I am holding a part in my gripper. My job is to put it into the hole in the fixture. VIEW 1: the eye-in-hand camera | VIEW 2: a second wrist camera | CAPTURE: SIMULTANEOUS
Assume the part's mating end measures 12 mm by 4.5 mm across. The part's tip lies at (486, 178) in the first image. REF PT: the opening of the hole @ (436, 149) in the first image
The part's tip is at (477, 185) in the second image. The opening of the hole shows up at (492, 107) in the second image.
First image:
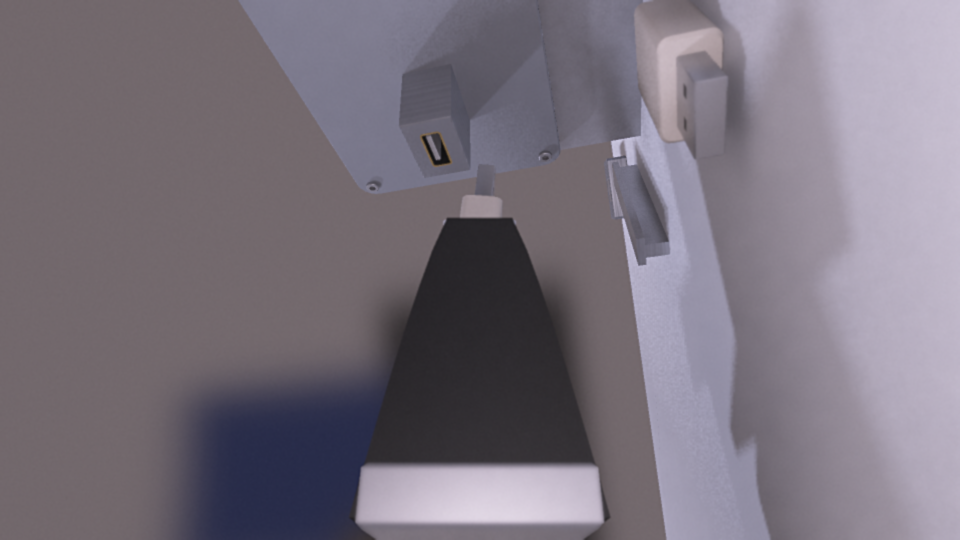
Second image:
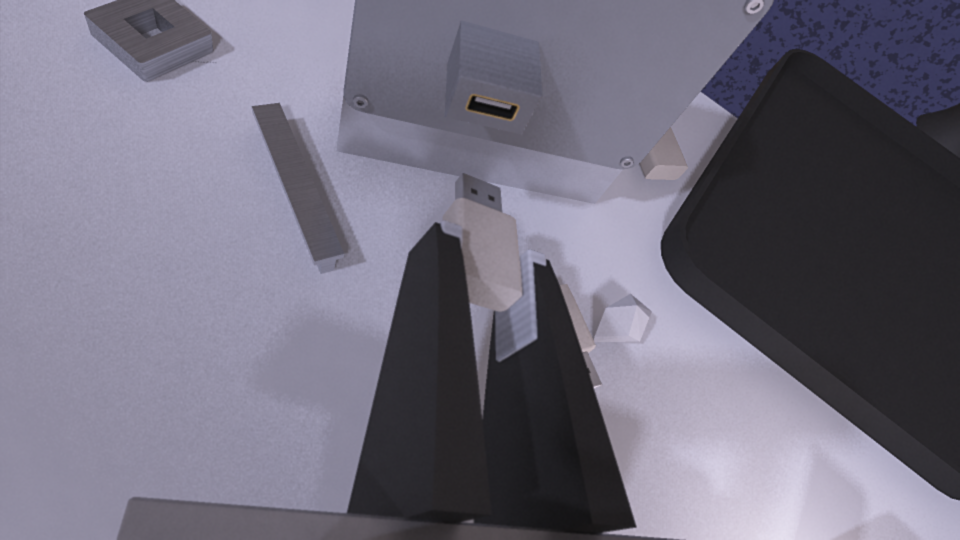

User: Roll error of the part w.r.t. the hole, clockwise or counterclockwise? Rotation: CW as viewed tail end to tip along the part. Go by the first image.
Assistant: clockwise
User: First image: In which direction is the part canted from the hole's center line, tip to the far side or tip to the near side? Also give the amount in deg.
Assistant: 1.7 degrees to the near side
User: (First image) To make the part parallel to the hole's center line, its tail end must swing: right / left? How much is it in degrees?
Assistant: 7.0 degrees right
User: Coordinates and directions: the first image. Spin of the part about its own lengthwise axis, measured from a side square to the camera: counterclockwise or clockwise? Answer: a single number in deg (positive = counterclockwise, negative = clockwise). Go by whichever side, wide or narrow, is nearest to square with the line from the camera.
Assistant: 3.8
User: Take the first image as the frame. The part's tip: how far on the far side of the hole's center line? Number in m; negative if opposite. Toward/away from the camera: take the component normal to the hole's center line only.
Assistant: -0.0042
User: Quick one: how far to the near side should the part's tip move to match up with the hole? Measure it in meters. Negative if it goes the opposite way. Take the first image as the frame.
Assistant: -0.0042
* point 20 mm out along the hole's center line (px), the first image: (435, 205)
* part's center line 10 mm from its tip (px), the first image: (483, 209)
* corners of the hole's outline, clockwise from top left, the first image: (421, 135), (438, 132), (451, 162), (434, 165)
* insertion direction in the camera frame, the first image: [-0.02, -0.85, 0.52]
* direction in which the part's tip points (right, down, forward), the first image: [0.10, -0.86, 0.50]
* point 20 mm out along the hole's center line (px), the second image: (492, 166)
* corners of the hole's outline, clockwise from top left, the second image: (472, 94), (518, 106), (511, 119), (466, 109)
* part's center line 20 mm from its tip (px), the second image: (480, 241)
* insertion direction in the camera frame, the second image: [0.01, -0.87, 0.50]
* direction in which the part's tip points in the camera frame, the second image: [-0.03, -0.80, 0.60]
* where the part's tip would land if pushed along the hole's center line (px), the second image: (478, 144)
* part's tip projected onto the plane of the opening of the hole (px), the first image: (485, 139)
